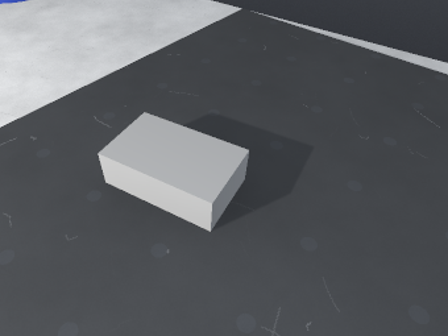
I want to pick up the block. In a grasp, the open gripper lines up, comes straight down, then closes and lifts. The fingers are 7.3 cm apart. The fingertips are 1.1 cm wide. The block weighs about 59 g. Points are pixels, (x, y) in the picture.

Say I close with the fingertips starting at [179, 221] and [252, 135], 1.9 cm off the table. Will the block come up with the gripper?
Yes.
